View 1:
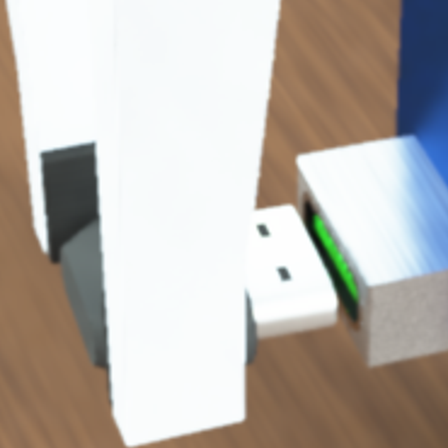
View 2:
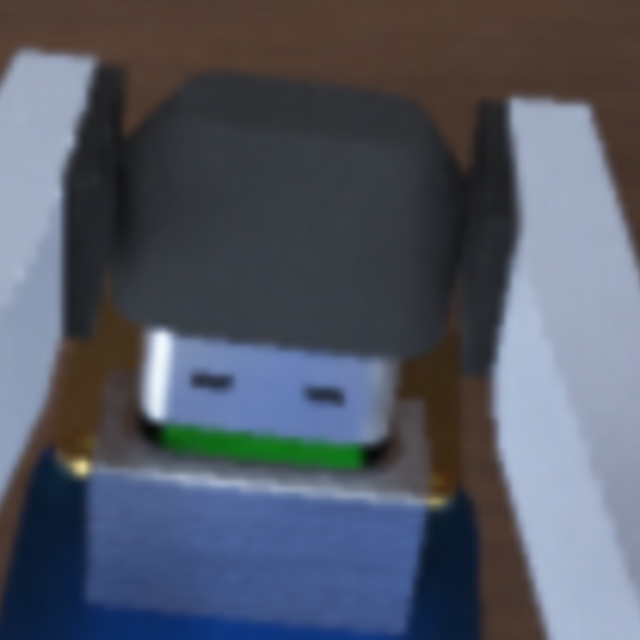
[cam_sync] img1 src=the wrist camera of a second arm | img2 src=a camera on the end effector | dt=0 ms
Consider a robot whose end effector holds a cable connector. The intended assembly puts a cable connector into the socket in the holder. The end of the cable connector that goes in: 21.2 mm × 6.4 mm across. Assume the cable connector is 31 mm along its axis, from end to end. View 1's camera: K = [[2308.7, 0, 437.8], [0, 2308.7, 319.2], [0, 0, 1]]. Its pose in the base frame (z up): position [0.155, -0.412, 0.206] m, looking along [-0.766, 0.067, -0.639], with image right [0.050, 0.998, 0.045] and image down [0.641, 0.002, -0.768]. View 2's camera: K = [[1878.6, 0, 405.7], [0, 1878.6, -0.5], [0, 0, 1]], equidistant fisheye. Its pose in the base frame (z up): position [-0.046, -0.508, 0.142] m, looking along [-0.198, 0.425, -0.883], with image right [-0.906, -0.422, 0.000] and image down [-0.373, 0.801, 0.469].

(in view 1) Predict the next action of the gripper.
It's lined up and straight, so slide it straight in.
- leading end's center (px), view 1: [312, 264]
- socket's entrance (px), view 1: [330, 260]
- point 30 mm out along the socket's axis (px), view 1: [105, 305]
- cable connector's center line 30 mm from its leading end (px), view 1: [84, 304]
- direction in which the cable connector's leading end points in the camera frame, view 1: [0.94, -0.17, 0.29]
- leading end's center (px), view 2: [264, 410]
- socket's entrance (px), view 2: [263, 433]
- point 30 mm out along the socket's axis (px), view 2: [292, 142]
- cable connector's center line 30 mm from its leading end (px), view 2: [304, 117]
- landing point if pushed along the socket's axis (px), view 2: [262, 432]
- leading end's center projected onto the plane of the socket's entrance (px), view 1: [331, 260]
